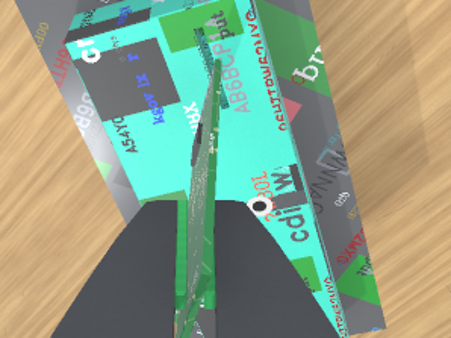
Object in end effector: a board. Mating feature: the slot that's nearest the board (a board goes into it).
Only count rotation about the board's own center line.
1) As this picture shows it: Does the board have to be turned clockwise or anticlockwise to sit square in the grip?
anticlockwise

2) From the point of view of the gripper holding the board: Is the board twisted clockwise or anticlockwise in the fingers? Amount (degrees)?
12° clockwise

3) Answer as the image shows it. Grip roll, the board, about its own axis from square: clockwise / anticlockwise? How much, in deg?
12° clockwise
